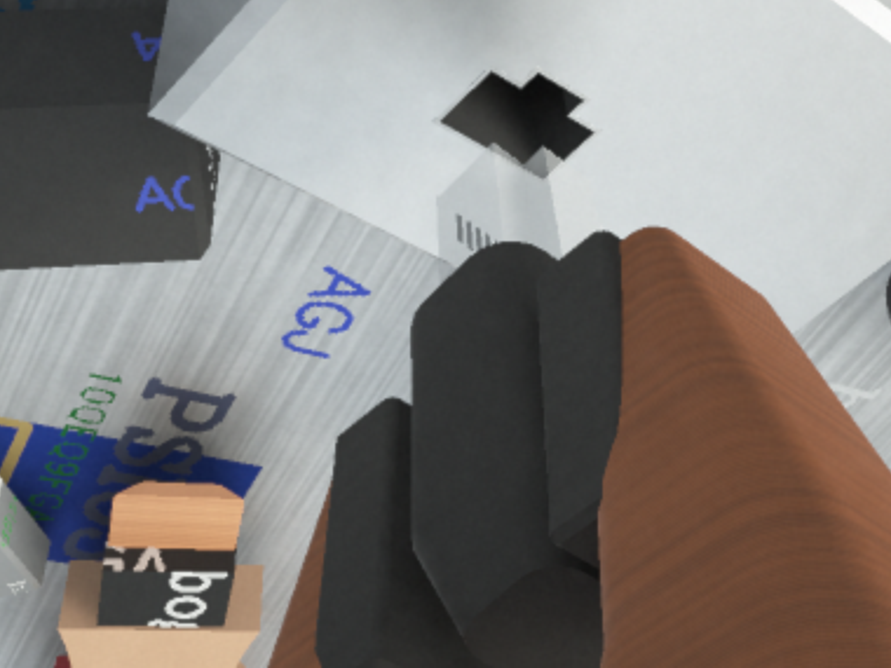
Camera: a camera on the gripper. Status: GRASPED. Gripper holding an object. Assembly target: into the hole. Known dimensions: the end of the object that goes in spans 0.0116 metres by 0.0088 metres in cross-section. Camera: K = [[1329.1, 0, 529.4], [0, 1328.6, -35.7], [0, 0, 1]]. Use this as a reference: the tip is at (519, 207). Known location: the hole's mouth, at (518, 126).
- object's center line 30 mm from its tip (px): (558, 505)
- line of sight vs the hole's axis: 43°
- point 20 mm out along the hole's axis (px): (546, 307)
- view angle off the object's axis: 35°
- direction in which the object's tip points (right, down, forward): [-0.08, -0.42, 0.91]
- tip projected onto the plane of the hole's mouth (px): (505, 110)
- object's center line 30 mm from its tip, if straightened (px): (571, 565)
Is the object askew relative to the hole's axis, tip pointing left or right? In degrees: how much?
0°
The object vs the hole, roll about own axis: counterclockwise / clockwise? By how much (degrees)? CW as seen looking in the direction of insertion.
clockwise, 2°
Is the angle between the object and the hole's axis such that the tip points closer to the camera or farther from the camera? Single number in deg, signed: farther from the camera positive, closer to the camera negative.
+11
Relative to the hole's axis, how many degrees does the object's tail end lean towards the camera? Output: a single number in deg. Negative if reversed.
+11
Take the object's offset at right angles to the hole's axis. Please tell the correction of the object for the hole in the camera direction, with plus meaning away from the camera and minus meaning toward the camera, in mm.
+2.1 mm
